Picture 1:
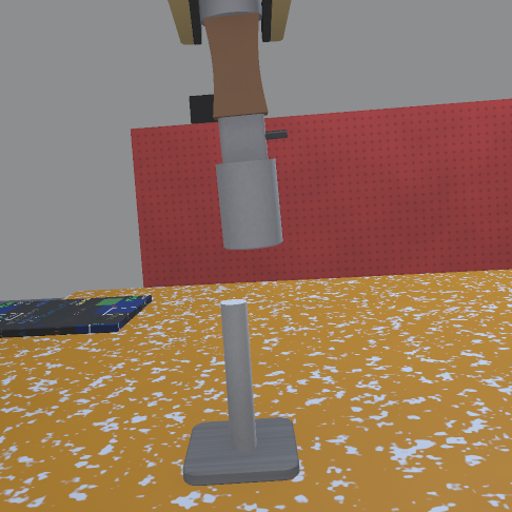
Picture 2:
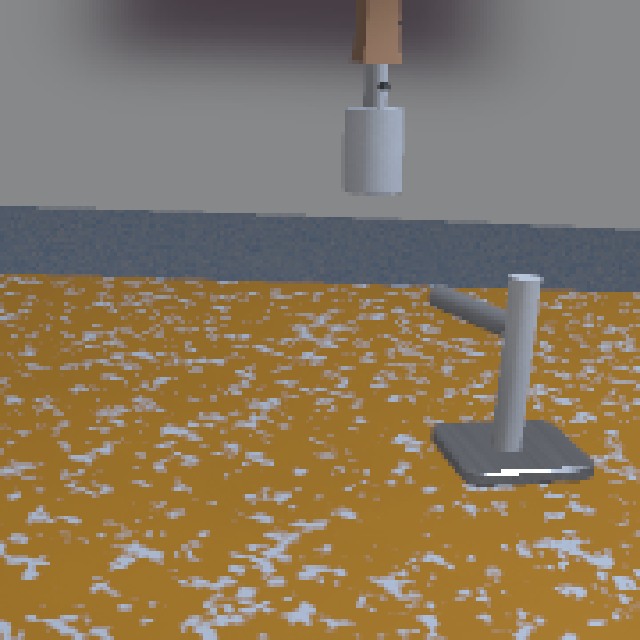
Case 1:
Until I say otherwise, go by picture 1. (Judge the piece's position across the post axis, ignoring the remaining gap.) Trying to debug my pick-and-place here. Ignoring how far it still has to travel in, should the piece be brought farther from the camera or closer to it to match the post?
Farther

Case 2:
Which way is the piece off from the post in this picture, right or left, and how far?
Right, 5.8 mm

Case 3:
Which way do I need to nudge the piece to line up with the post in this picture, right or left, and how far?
Left, 5.8 mm

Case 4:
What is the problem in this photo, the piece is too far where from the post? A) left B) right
B

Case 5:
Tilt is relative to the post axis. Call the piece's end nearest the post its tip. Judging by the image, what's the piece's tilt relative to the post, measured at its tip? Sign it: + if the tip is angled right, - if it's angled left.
2°
